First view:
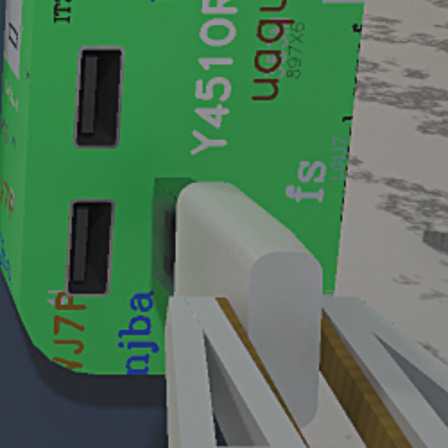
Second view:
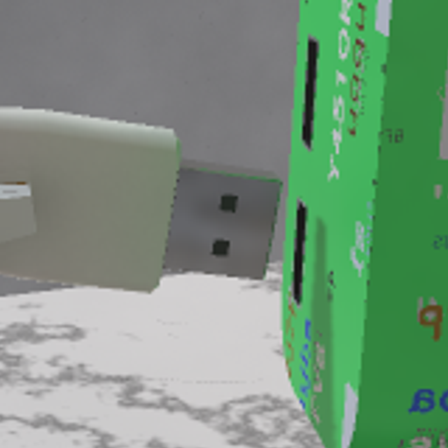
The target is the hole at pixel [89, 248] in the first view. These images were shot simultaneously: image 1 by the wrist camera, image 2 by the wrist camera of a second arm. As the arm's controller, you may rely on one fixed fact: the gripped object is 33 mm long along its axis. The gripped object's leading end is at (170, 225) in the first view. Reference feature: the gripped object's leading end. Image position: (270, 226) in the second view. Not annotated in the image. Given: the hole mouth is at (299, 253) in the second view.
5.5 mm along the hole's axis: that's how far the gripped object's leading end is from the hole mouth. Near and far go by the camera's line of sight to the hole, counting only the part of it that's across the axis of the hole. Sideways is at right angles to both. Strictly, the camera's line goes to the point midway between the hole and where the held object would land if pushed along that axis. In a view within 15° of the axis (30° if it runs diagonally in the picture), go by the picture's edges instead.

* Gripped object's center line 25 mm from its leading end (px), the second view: (47, 196)
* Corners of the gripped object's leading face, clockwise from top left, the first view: (153, 176), (191, 176), (188, 274), (150, 274)
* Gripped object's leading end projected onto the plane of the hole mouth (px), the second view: (317, 227)
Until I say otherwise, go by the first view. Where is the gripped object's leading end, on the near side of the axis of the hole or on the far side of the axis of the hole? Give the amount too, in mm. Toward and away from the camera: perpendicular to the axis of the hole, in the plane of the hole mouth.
Near side, 0.4 mm
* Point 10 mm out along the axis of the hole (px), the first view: (112, 288)
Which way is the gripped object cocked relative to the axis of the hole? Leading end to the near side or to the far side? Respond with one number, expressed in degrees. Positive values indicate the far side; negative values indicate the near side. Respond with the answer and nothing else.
6
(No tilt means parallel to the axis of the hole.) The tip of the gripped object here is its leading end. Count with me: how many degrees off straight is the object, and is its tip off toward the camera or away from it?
6 degrees, away from the camera.
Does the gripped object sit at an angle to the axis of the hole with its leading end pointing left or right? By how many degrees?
Left, 4 deg
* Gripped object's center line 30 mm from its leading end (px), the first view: (273, 330)
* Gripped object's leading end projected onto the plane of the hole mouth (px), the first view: (156, 205)
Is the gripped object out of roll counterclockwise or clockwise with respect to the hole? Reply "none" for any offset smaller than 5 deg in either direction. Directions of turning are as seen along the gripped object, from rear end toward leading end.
none
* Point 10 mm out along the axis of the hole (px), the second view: (217, 252)
